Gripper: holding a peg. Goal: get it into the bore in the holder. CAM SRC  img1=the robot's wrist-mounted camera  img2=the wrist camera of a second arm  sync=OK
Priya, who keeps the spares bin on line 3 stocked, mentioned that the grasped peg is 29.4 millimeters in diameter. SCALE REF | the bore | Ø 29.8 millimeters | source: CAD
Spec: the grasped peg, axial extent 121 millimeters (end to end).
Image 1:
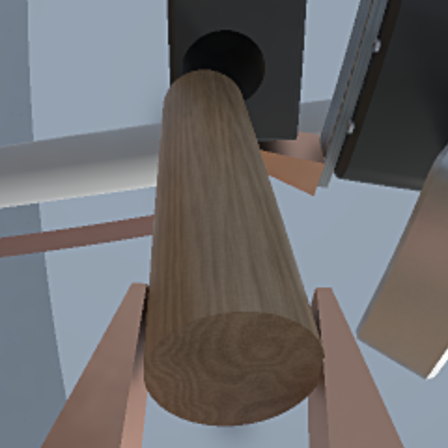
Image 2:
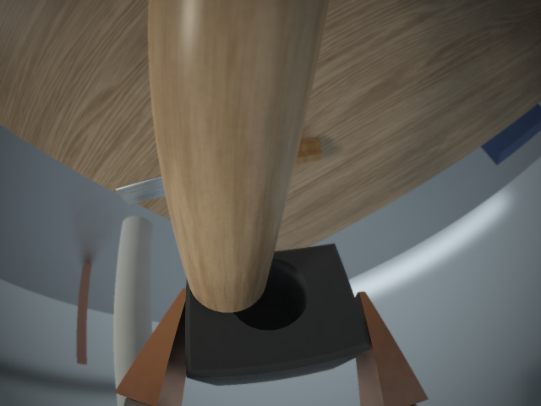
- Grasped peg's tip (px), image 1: [203, 109]
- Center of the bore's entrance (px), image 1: [223, 69]
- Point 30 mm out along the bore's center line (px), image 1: [232, 108]
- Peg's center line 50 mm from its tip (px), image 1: [211, 173]
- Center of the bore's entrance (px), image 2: [268, 291]
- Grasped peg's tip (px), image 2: [227, 276]
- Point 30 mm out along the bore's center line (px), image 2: [269, 244]
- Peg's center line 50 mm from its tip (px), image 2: [227, 161]
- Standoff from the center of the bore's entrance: 1.8 mm
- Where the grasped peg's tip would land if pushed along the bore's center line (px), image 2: [227, 278]
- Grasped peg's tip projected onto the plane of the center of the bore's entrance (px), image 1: [203, 106]

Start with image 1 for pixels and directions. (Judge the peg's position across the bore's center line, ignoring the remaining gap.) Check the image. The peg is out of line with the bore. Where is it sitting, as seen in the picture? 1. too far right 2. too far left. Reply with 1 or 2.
2

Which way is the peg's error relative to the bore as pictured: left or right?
Left

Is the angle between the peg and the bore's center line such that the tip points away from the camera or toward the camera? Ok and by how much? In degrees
Away, 7°

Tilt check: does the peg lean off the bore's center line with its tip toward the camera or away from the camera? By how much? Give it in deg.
Away, 7°

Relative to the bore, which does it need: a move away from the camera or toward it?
toward

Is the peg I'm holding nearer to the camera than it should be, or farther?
It's farther than it should be.

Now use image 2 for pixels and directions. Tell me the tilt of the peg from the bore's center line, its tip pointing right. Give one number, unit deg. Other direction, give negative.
-7

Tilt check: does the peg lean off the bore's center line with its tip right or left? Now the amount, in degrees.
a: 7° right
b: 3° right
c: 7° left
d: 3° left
c
